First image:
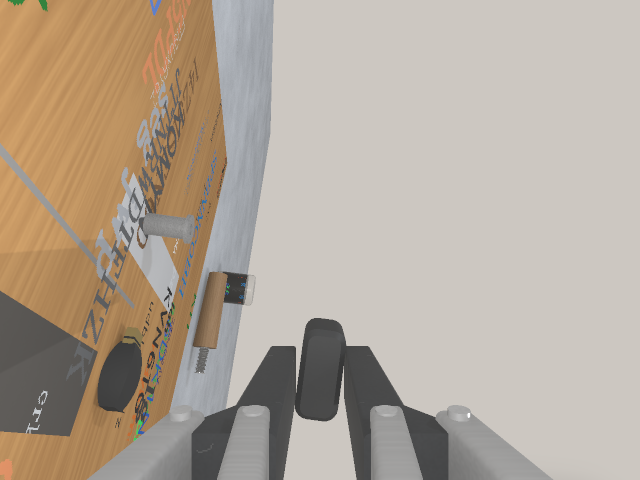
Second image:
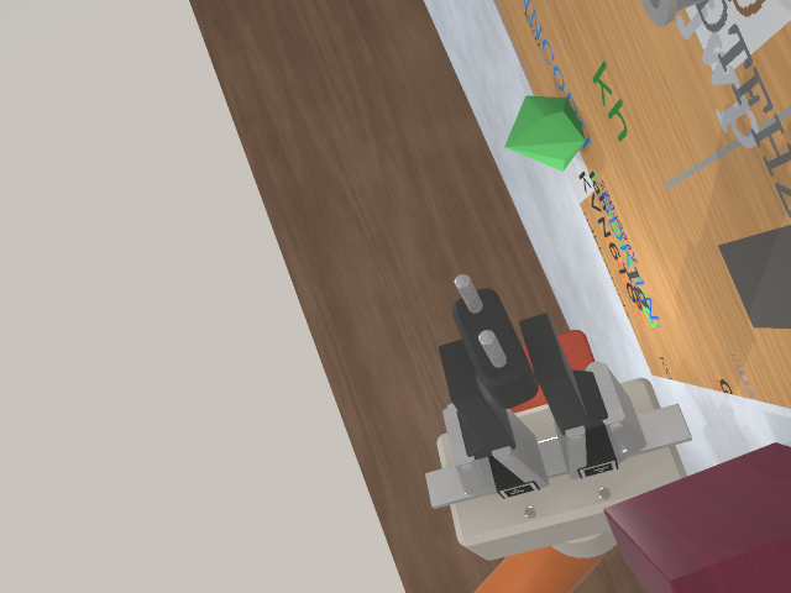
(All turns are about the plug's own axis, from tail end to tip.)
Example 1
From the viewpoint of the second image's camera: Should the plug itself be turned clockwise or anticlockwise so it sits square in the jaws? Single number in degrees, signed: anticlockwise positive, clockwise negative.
-7
